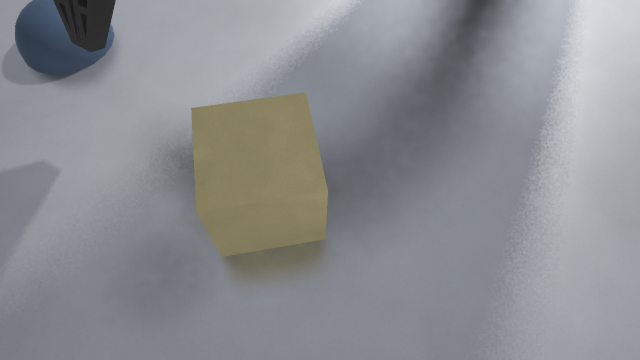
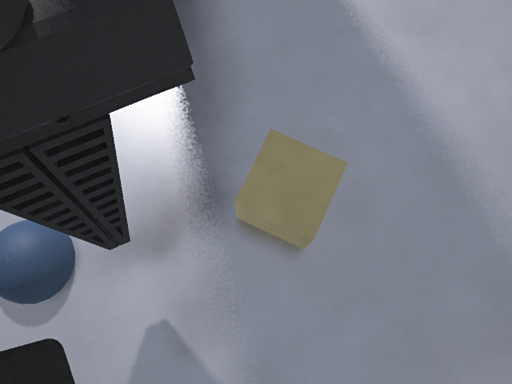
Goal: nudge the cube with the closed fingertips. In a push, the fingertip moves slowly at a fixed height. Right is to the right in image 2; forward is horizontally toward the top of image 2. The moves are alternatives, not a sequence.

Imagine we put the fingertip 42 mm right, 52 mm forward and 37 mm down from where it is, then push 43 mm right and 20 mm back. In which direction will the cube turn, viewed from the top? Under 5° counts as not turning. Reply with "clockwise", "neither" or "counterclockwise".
neither

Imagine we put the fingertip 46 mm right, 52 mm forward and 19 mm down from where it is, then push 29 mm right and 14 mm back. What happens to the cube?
It slides along with almost no turn.

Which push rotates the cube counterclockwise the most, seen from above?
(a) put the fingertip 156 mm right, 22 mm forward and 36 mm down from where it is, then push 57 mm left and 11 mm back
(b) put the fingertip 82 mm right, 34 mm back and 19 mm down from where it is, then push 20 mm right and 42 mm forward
(b)

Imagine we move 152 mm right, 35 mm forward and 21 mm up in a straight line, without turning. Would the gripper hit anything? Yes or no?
No

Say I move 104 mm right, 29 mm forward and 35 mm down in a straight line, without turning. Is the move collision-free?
No.

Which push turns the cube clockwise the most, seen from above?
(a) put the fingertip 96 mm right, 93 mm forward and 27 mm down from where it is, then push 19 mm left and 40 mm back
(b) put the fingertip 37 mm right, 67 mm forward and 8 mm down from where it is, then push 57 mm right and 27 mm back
(b)
